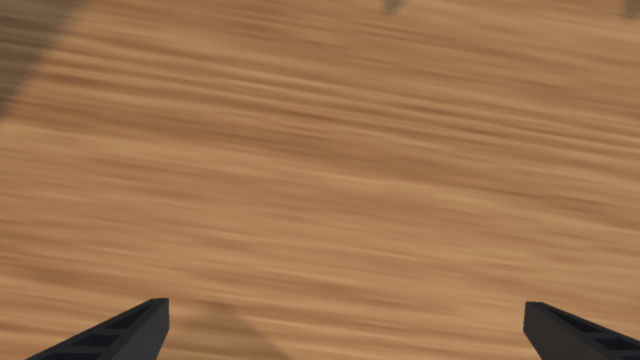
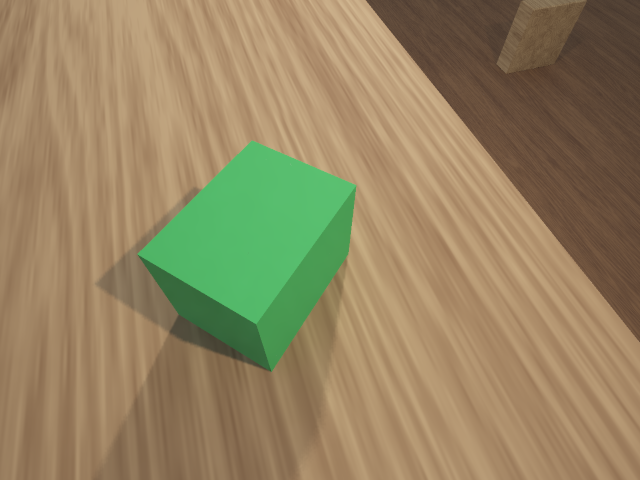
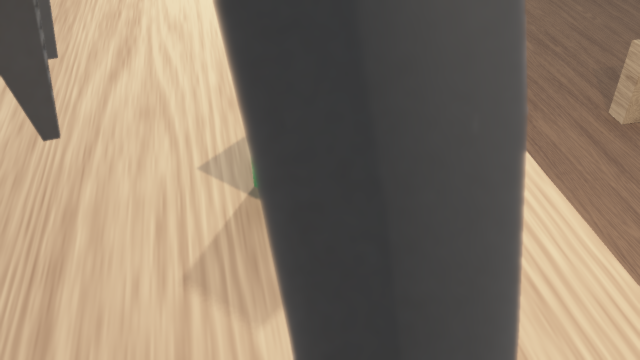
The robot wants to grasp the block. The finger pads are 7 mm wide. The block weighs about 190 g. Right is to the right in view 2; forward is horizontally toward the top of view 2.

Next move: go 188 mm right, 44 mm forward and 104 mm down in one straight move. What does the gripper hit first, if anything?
The block
